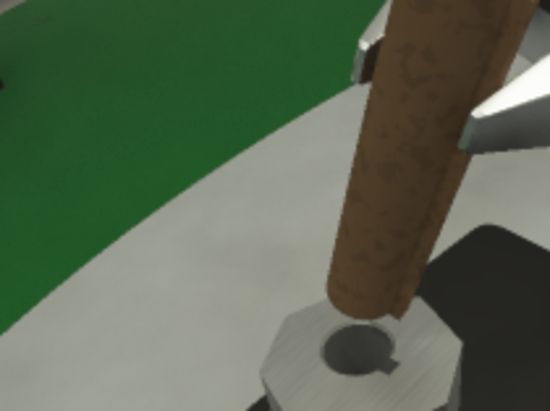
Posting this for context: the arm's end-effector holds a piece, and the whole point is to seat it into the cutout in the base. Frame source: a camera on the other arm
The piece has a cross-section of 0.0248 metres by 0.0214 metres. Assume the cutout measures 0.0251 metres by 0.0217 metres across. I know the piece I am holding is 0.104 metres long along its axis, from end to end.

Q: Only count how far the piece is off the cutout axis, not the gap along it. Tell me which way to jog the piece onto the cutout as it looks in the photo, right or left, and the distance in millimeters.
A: Left, 3.6 millimeters
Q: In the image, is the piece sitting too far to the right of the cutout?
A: Yes
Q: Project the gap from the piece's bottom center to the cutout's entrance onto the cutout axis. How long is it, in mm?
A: 19.6 mm
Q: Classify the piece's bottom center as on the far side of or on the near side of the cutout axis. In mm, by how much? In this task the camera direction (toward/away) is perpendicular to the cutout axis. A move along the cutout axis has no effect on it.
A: far side, 4.1 mm
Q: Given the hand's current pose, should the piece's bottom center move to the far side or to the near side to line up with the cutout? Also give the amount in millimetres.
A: near side, 4.1 mm
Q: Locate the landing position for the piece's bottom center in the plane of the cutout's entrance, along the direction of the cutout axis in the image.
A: (367, 336)
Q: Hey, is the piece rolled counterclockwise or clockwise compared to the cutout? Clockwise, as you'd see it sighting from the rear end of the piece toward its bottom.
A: counterclockwise
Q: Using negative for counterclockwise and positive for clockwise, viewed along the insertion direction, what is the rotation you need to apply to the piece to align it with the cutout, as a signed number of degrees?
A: +8°
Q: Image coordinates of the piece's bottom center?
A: (362, 289)
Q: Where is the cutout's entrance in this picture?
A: (357, 347)
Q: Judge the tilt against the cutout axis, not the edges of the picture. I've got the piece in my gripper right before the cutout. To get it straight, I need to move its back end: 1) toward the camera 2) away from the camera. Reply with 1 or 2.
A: 2
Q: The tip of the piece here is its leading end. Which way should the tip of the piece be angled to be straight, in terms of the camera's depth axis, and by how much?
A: Toward the camera, 13°
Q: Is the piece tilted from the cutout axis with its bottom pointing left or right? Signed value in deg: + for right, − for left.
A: -13
